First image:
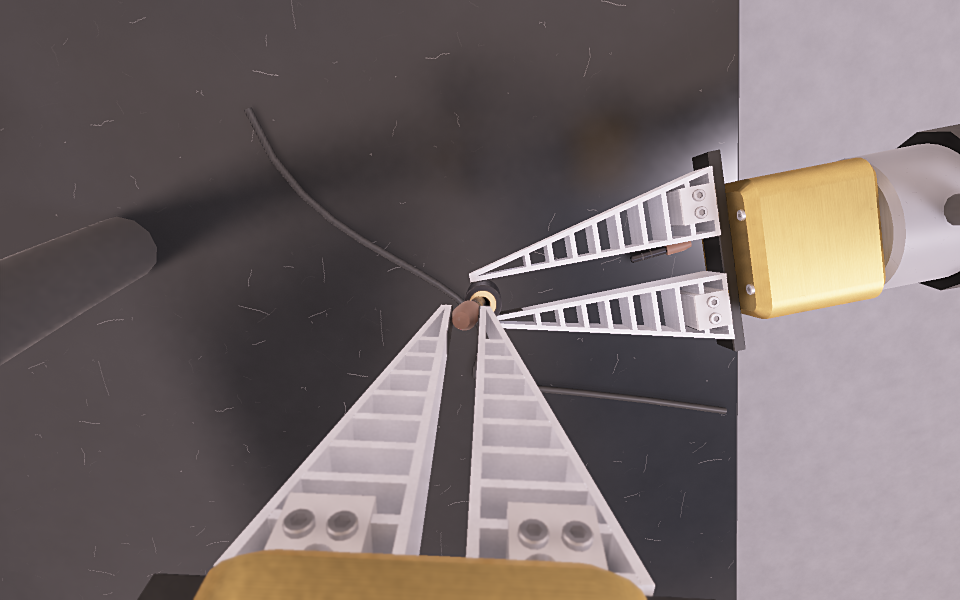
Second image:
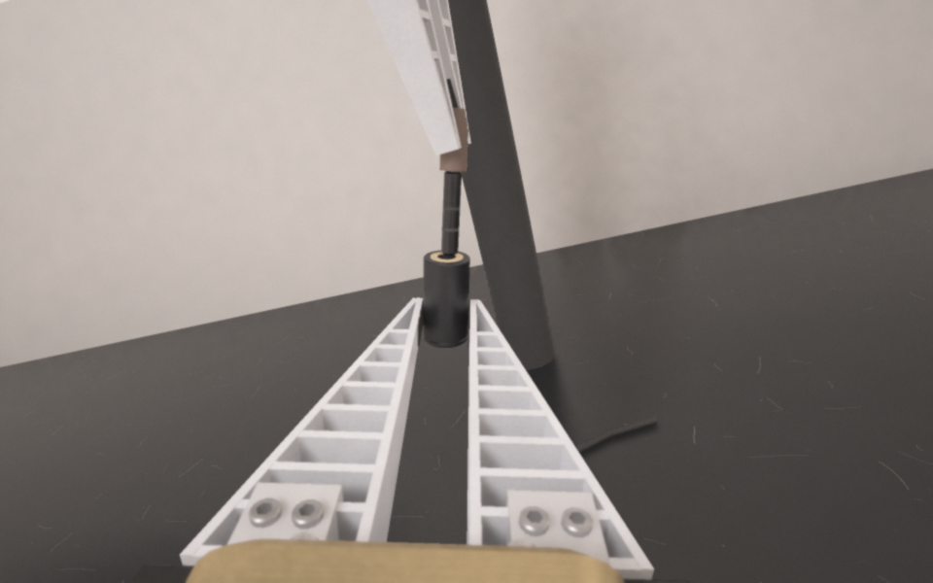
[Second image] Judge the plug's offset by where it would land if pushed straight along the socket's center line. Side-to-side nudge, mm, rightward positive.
-1 mm

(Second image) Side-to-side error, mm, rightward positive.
1 mm

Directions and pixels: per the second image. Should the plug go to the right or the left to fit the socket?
It should go to the left.

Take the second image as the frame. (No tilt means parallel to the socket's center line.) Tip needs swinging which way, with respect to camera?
Away from the camera.

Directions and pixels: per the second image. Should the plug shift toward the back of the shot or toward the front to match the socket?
Toward the front

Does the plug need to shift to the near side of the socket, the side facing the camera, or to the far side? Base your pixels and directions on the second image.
near
